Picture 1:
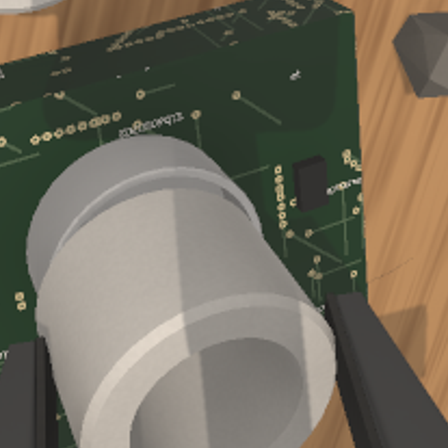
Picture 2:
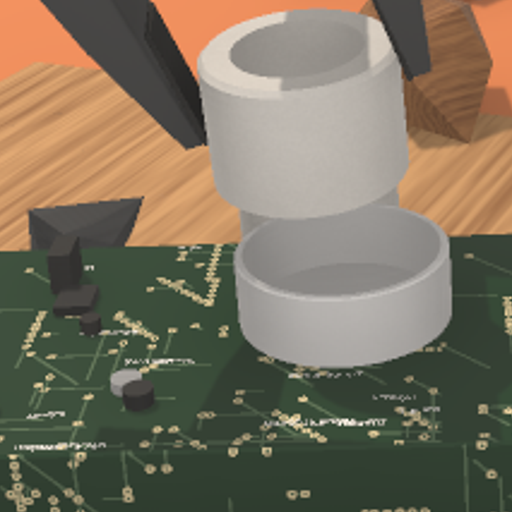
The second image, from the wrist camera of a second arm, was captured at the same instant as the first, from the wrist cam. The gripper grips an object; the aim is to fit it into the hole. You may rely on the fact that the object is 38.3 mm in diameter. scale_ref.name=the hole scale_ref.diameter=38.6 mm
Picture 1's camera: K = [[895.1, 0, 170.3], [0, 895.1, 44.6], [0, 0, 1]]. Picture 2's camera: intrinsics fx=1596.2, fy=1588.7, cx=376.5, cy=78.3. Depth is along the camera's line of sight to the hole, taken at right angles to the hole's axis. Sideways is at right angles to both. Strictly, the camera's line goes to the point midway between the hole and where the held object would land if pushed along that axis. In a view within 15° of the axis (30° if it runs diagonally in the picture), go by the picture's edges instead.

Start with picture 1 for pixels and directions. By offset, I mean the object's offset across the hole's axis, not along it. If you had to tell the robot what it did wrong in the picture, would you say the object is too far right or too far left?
I'd say it's too far left.
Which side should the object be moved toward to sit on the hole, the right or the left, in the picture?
right
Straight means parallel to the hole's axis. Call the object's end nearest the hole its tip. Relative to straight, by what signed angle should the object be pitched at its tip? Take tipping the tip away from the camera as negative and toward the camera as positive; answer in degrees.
-4.8°
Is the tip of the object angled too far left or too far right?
Too far right
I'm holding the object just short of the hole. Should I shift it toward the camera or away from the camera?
I should shift it away from the camera.
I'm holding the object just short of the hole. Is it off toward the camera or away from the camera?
It's off toward the camera.
